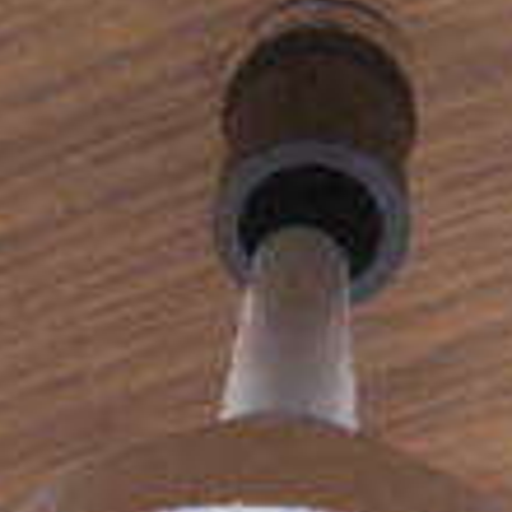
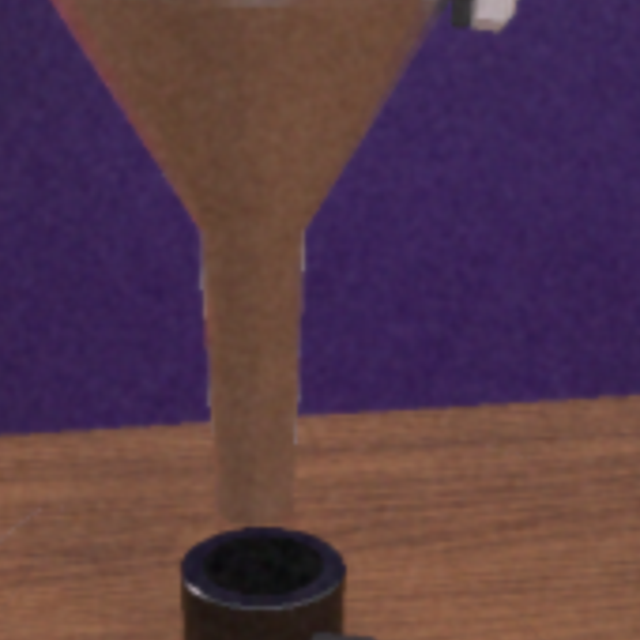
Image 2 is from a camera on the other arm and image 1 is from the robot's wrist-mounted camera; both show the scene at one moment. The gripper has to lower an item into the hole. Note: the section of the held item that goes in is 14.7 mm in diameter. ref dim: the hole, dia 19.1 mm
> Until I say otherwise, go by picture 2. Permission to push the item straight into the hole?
Yes. It's lined up and straight, so push it straight in.
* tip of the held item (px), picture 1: (300, 269)
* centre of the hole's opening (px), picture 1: (310, 229)
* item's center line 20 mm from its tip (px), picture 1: (293, 350)
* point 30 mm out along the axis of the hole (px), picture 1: (301, 344)
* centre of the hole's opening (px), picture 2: (263, 564)
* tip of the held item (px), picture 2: (255, 508)
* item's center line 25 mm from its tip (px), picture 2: (253, 353)
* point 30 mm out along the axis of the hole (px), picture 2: (261, 385)
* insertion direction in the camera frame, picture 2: [-0.03, 0.85, 0.52]
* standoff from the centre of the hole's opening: 10.2 mm
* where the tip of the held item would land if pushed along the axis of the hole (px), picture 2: (255, 566)
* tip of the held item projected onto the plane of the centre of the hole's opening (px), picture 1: (303, 234)
